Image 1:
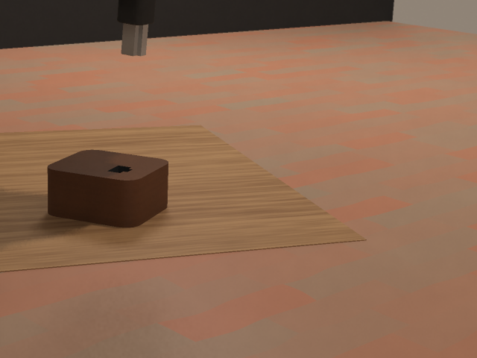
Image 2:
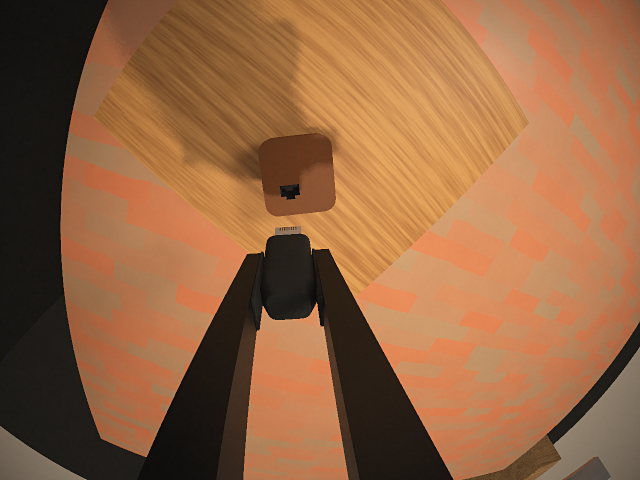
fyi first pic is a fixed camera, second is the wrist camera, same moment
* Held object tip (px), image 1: x=133, y=53
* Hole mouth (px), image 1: x=119, y=169
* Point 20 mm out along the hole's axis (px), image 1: x=119, y=129
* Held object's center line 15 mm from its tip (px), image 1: x=135, y=22
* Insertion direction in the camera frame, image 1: [-0.04, 0.96, 0.27]
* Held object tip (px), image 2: x=288, y=233
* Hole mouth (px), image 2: x=289, y=190
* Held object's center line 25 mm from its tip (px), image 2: x=288, y=260
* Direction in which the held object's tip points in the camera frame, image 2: [-0.10, -0.44, 0.89]
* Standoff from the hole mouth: 58 mm
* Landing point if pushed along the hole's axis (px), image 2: x=290, y=200
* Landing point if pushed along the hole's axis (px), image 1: x=131, y=171
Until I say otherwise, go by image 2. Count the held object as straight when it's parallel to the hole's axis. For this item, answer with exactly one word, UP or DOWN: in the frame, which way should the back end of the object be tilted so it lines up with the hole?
UP
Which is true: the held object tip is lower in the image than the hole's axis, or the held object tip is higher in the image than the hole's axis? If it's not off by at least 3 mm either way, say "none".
Lower
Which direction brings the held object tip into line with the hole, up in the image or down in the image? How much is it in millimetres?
7 mm up
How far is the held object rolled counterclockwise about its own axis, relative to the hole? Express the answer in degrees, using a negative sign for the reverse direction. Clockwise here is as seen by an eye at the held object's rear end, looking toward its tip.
-3
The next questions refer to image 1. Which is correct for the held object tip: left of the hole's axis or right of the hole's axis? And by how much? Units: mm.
6 mm right
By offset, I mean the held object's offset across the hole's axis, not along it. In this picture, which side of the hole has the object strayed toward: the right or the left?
It has strayed toward the right.
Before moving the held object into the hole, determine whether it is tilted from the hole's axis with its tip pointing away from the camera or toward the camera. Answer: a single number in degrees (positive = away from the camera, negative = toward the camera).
1
